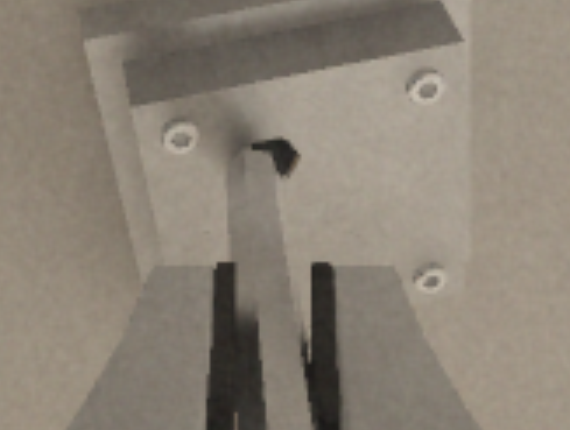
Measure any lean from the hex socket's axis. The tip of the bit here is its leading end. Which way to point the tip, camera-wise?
Toward the camera.

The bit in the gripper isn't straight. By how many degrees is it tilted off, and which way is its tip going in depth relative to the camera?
22°, tip away from the camera

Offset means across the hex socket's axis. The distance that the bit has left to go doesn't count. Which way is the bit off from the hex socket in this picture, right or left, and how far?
Left, 3 mm

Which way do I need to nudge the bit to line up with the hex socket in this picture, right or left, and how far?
Right, 3 mm

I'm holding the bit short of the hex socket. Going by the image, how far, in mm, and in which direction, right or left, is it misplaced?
3 mm, left

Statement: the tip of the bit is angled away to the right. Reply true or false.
true

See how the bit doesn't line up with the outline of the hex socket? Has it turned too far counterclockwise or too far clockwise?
clockwise
